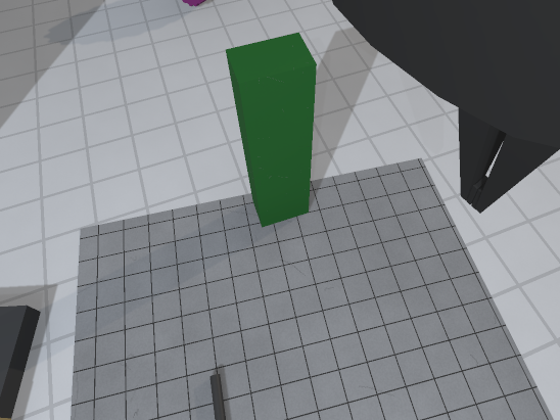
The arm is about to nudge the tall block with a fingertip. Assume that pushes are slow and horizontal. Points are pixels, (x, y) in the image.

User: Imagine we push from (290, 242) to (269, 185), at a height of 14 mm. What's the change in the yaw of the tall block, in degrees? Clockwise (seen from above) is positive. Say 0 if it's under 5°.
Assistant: 51
